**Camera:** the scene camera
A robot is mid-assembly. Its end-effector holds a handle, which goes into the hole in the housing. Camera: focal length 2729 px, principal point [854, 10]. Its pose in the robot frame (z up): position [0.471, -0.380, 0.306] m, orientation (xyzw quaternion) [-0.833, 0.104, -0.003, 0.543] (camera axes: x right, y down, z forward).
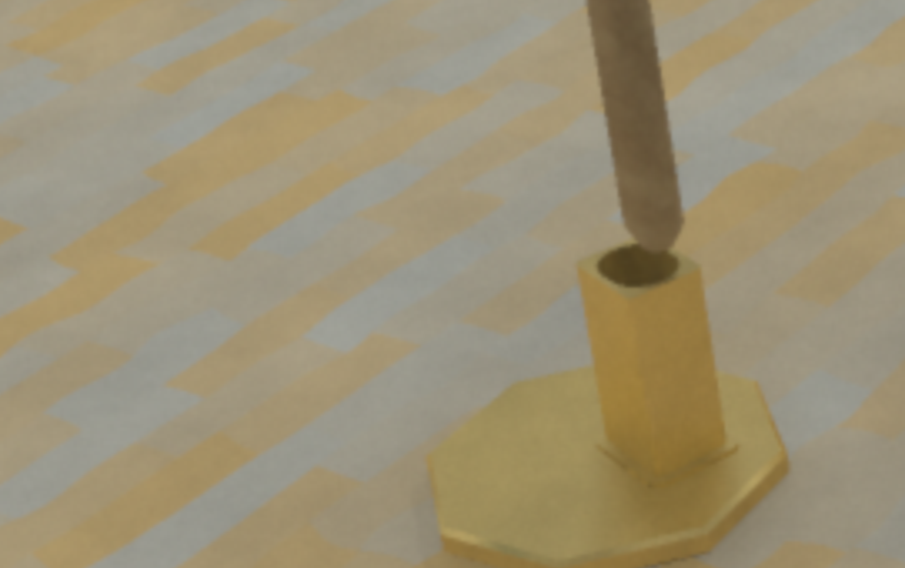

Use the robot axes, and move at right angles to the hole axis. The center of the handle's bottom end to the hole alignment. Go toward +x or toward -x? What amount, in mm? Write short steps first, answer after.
Move to the right ≈ -3.9 mm, along [1.00, -0.03, 0.00]
Move away from the viewer ≈ -1.0 mm, along [0.03, 1.00, 0.00]
x: -3.9 × 1.0 + -1.0 × 0.03 = -3.9 mm
Answer: -x, 3.9 mm

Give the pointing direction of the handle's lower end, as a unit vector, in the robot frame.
[0.00, -0.01, -1.00]

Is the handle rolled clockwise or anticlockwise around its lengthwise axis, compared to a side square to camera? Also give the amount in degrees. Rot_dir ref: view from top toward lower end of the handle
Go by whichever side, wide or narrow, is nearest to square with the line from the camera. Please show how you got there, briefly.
Across its lower end, its midline runs from [643, 248] to [669, 236]
Square to the camera, that would run from [641, 245] to [672, 239]
So it's rolled about 28° anticlockwise
Answer: Anticlockwise, 28°

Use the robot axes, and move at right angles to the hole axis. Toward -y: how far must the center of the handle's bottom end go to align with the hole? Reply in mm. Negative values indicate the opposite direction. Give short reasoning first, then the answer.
Move to the right ≈ -3.9 mm, along [1.00, -0.03, 0.00]
Move away from the viewer ≈ -1.0 mm, along [0.03, 1.00, 0.00]
y: -3.9 × -0.03 + -1.0 × 1.0 = -0.9 mm
Answer: 0.9

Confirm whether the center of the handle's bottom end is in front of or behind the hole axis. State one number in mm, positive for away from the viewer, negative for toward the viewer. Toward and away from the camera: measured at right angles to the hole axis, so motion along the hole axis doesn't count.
1.0

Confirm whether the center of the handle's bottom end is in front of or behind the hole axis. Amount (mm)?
Behind, 1.0 mm

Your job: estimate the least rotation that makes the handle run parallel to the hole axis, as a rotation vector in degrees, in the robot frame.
[0, 0, 0]

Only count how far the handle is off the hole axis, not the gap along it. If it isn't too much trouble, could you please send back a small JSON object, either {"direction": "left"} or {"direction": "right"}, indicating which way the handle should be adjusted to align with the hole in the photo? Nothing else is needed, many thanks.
{"direction": "left"}

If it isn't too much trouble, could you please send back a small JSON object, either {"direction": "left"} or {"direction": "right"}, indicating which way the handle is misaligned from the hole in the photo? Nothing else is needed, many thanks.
{"direction": "right"}
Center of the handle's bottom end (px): [656, 242]
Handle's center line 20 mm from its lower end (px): [640, 139]
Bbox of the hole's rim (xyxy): [596, 243, 678, 287]
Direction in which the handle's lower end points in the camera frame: [0.11, 0.91, 0.40]
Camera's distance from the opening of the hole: 47.7 cm
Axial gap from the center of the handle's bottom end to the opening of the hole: 3.2 mm
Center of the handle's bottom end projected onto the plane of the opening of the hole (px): [659, 258]
